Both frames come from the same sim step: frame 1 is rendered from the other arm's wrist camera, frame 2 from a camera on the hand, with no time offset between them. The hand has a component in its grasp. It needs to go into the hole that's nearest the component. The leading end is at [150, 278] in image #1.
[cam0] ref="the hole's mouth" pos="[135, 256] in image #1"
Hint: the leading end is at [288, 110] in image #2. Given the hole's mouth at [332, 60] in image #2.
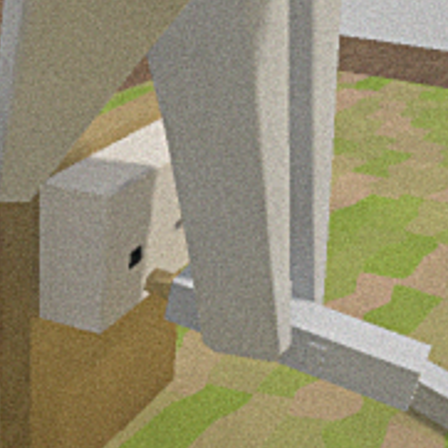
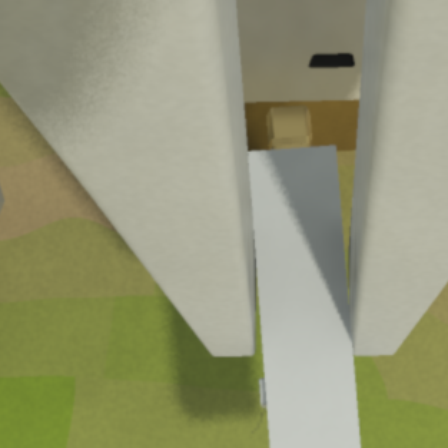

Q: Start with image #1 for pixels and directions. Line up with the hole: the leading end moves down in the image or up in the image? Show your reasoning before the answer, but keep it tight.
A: Leading end at [150, 278], hole at [135, 256]
Gap along the axis ≈ 5.1 mm
Pushed straight in, it lands at [122, 271]
Its miss has a component of 17.5 px down in the image
Scale that way ≈ 6.16 px/mm
Offset = 17.5 / 6.16 = 2.8 mm
So: up

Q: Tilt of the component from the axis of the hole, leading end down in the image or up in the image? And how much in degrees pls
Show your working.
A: Leading end at [150, 278]
30 mm back along its center line: [327, 344]
If it were straight, that would be at [330, 320]
The difference has a component of 24.3 px down in the image
At about 6.73 px/mm, that's 24.3 / 6.73 = 3.6 mm
Its tail end leans asin(3.6 / 30) = 7° that way, so its leading end points up in the image
So: up, 7°

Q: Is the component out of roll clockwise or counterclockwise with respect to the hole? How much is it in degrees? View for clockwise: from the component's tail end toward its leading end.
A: counterclockwise, 1°

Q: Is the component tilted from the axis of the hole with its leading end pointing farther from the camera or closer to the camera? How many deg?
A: closer, 6°

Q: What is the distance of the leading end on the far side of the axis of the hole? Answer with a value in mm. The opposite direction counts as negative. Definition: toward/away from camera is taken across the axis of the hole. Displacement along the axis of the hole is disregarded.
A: -3.9

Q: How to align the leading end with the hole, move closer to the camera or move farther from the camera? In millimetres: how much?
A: farther, 3.9 mm
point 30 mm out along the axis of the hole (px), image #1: [309, 296]
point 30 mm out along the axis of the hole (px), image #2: [344, 337]
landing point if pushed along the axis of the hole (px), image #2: [286, 65]

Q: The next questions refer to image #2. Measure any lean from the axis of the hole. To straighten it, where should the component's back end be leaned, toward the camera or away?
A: It should be leaned toward the camera.
